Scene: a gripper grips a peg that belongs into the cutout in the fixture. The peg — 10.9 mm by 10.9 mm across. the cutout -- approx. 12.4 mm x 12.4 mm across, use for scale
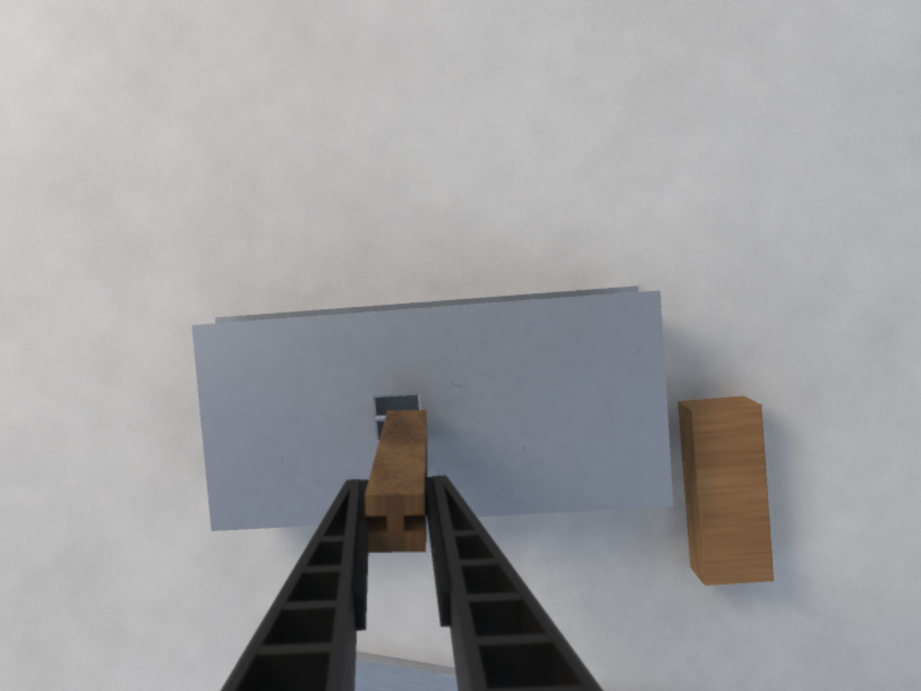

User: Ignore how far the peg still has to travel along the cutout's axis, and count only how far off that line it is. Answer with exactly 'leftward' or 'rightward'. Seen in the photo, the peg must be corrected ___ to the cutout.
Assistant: leftward
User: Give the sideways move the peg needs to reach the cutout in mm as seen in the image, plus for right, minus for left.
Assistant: -3.0 mm
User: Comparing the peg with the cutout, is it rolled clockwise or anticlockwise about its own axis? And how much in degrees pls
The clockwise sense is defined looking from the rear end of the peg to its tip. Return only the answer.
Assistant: Clockwise, 2°
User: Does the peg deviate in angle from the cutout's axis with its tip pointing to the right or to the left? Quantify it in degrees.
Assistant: 0°
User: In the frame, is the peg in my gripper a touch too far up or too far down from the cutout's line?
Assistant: down
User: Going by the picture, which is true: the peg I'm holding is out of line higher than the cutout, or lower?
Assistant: lower
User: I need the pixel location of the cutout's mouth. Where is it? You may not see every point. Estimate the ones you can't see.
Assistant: (397, 418)
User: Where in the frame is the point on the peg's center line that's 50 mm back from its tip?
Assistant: (400, 484)
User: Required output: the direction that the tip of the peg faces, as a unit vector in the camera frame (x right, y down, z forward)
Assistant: [0.06, -0.06, 1.00]
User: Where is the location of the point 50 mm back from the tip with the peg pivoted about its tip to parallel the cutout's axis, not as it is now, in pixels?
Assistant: (398, 484)
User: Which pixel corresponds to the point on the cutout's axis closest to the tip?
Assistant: (396, 423)
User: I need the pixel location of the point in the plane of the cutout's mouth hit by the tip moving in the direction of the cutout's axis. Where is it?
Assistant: (408, 424)
